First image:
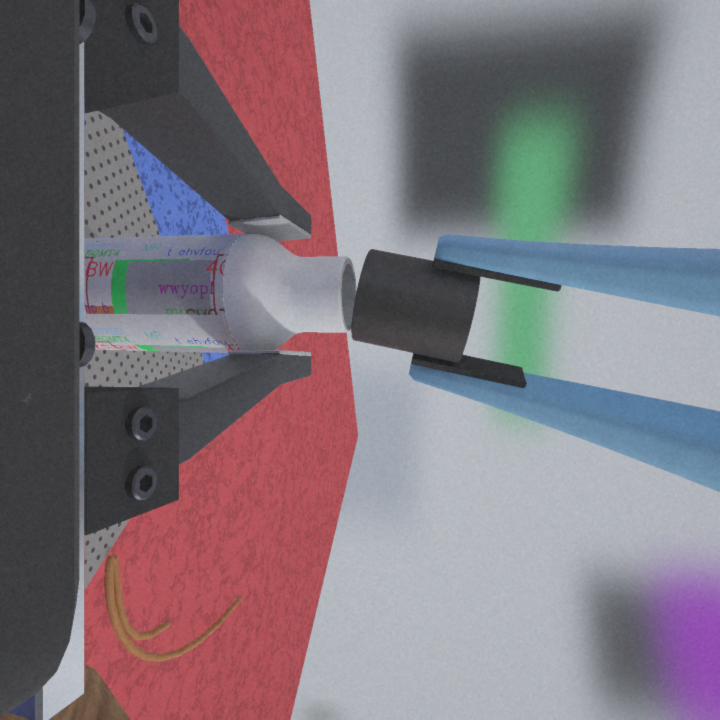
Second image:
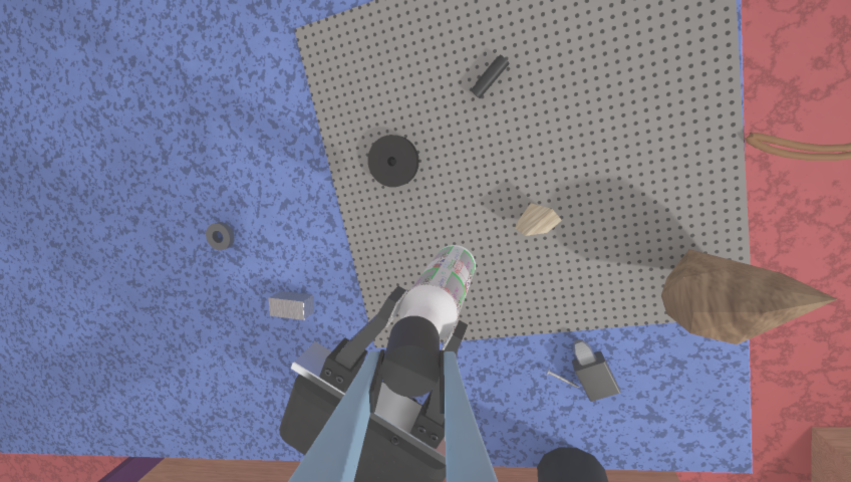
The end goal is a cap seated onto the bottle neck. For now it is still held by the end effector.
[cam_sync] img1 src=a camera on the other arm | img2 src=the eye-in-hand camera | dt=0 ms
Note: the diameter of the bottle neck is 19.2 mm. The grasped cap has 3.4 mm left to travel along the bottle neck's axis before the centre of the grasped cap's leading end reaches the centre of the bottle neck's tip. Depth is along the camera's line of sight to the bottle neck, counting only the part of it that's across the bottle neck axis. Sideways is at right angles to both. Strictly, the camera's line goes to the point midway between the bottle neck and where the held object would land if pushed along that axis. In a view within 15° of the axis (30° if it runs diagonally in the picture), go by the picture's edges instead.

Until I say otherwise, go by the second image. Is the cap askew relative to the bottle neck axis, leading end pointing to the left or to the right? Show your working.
Leading end at (414, 338)
20 mm back along its center line: (411, 362)
If it were straight, that would be at (401, 361)
The difference has a component of 8.8 px to the right
At about 2.42 px/mm, that's 8.8 / 2.42 = 3.6 mm
Its rear end leans asin(3.6 / 20) = 10° that way, so its leading end points to the left
So: left
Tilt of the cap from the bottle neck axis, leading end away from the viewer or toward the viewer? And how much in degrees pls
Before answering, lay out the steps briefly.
Leading end at (414, 338)
20 mm back along its center line: (411, 362)
If it were straight, that would be at (401, 361)
The difference has a component of 4.0 px toward the viewer
At about 2.03 px/mm, that's 4.0 / 2.03 = 2.0 mm
Its rear end leans asin(2.0 / 20) = 6° that way, so its leading end points away from the viewer
So: 6° away
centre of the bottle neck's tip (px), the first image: (349, 294)
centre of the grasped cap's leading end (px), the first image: (362, 295)
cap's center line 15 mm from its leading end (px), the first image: (420, 307)
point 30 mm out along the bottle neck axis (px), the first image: (470, 294)
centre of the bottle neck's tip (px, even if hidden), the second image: (416, 335)
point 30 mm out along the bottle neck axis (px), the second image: (396, 371)
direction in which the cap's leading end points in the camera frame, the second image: [0.03, -0.24, 0.97]
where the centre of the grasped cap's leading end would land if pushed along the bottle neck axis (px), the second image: (416, 334)
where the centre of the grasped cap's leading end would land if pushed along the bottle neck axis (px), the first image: (349, 295)
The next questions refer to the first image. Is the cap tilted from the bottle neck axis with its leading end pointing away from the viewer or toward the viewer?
toward
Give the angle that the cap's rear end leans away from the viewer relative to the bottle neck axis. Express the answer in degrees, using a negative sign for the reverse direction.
4
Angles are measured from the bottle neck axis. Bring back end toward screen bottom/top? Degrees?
Toward screen top, 11°
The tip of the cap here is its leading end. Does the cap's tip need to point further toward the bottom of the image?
Yes
